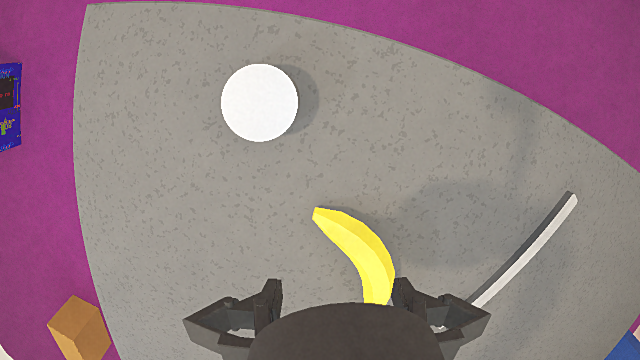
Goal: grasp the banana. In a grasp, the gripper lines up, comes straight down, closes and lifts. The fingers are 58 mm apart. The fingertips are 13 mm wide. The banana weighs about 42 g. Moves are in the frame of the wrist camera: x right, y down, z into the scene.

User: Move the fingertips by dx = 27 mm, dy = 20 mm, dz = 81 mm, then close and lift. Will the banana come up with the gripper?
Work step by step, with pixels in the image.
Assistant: Open fingertips: [329, 275] and [398, 273]
Their height above the table: 8 mm
Way in: clear.
The fingers overlap it by 16 mm from their tips.
Width at the pads: 28 mm
Once gripped, the pads press on it about 5° from head-on.
Weight: about 42 g
Center of mass: [366, 263], 16 mm horizontally from the middle of where it's gripped
The pads can hold that.
Answer: Yes

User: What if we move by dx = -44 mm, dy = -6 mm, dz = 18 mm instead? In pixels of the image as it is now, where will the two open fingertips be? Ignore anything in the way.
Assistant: [214, 263] and [309, 268]

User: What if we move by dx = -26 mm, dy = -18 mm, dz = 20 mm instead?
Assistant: [242, 245] and [341, 248]

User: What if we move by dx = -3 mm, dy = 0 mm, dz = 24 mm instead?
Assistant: [282, 273] and [377, 273]
